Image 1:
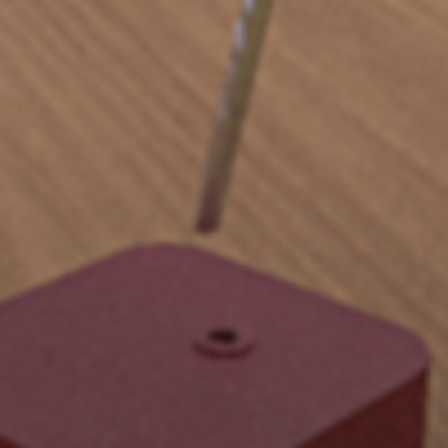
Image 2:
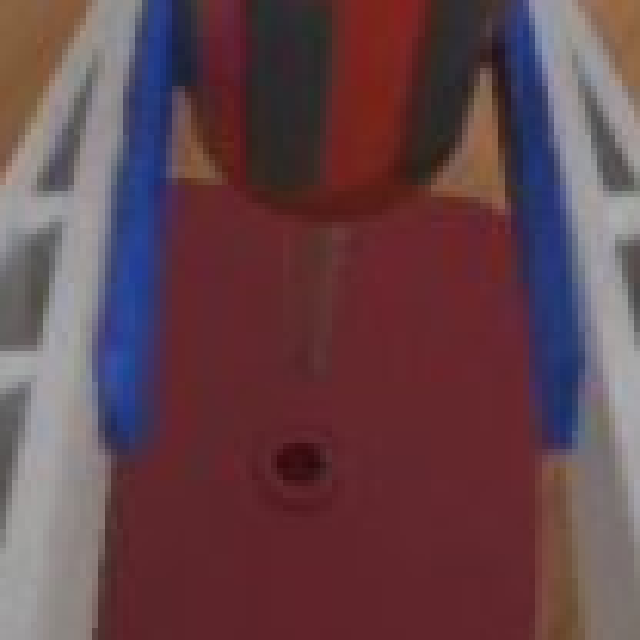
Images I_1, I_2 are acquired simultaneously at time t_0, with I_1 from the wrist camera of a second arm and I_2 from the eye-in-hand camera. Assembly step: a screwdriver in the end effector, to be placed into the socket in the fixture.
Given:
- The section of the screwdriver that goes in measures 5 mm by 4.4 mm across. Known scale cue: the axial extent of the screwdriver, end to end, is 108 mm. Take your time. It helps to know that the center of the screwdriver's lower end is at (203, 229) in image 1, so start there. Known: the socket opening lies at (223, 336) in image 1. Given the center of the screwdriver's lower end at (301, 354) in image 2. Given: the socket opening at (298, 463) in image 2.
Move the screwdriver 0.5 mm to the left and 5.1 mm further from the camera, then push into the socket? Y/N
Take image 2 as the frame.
No. That move goes the wrong way. Swing the screwdriver's top 11 degrees further from the camera, pivoting on its tip. Roll it 4 degrees clockwise, as seen from its top. Move the screwdriver 0.5 mm to the left and 5.1 mm nearer to the camera. Then push it straight in.
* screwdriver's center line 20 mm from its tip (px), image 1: (229, 119)
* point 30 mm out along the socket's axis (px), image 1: (230, 162)
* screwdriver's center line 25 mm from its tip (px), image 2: (309, 278)
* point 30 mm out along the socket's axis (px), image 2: (295, 339)
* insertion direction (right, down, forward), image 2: [0.00, 0.65, 0.76]
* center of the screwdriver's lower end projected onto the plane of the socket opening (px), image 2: (302, 422)
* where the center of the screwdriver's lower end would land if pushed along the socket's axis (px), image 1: (200, 326)
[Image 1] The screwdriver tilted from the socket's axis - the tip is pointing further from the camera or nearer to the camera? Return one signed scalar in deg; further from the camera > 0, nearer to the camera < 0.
+5
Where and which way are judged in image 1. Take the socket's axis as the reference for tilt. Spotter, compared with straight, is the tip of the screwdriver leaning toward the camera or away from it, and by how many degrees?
Away from the camera, 5°
